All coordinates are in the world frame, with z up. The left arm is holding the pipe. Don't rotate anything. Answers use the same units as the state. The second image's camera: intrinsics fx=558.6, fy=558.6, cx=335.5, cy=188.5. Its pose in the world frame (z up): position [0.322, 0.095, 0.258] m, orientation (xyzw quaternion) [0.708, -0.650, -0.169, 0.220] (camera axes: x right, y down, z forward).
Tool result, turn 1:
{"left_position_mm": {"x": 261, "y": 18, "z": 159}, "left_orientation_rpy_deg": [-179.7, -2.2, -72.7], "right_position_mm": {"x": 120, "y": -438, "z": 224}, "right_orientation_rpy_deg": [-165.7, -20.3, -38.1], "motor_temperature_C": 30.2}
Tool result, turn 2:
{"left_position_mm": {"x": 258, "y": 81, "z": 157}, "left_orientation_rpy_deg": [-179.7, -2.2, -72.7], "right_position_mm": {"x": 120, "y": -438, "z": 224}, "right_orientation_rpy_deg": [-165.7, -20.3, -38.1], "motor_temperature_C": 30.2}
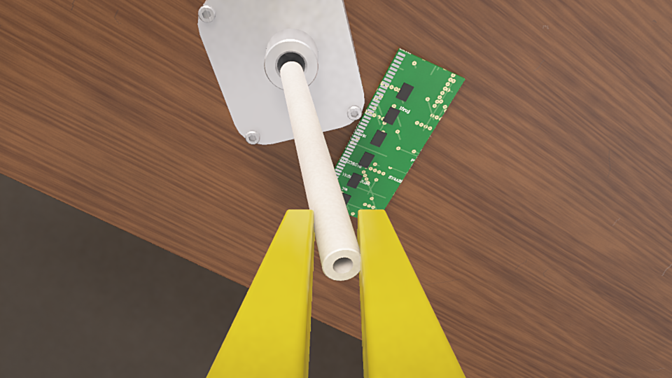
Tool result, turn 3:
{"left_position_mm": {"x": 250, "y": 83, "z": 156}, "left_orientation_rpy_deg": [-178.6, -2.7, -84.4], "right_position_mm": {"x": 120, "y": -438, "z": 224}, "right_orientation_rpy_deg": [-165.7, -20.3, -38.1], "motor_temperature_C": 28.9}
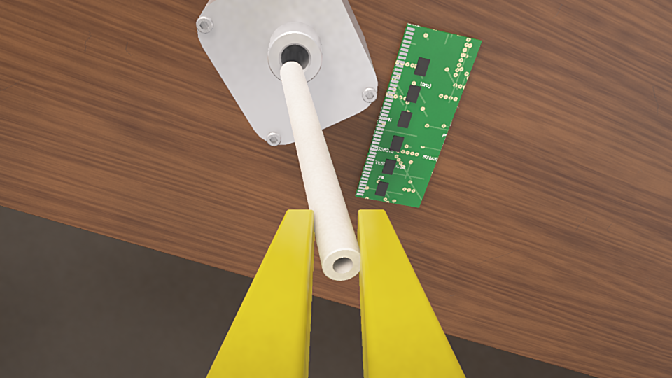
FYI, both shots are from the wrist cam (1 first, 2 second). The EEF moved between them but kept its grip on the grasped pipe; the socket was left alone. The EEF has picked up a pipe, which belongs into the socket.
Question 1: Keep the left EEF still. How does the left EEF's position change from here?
{"x": 0, "y": 0, "z": 0}
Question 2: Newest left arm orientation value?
[-178.6, -2.7, -84.4]
